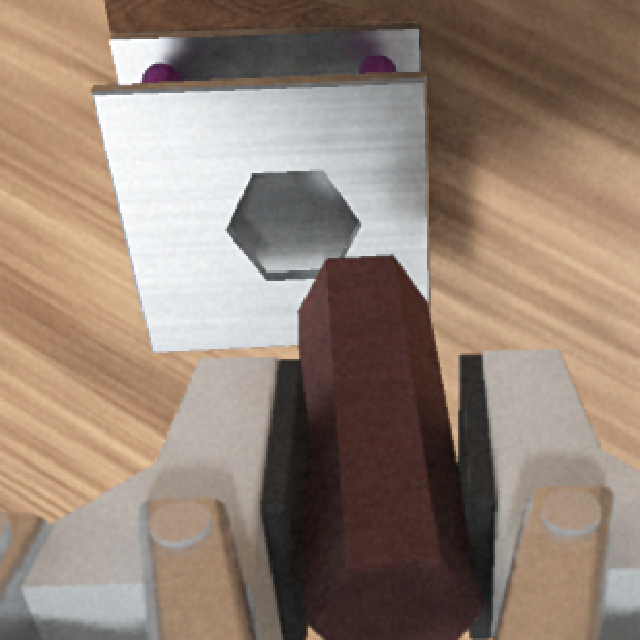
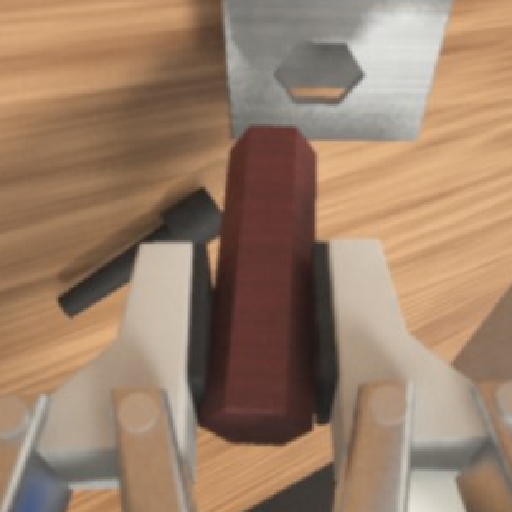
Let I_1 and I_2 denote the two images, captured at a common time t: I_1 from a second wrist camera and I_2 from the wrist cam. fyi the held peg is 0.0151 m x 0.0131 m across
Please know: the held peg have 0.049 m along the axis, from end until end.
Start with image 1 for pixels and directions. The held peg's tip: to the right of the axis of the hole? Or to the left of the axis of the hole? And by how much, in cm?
0.83 cm right
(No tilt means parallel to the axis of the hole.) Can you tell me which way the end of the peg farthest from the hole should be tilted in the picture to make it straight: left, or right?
Left
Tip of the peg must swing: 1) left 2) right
2
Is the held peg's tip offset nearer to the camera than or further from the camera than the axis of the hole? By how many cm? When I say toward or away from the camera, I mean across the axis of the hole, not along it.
0.07 cm nearer
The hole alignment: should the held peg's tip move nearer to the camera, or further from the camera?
Further
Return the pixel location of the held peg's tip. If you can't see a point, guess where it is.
(362, 304)
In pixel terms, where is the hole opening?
(294, 227)
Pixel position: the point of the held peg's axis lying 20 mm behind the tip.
(374, 411)
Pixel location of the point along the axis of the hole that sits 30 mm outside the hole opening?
(288, 365)
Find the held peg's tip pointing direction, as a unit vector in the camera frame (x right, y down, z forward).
[-0.11, -0.69, 0.72]
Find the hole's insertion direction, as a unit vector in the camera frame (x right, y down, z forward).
[-0.07, -0.69, 0.72]
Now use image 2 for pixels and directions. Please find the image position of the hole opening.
(319, 75)
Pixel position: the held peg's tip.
(273, 150)
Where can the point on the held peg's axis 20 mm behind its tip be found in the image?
(267, 247)
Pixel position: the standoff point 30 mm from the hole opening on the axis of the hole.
(324, 202)
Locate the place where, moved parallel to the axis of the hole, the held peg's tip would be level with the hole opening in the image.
(274, 74)
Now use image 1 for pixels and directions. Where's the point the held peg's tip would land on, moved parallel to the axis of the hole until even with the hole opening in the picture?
(359, 224)
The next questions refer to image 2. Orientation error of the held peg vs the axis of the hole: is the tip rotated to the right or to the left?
Right
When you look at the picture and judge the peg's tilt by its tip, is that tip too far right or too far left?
The tip is too far right.
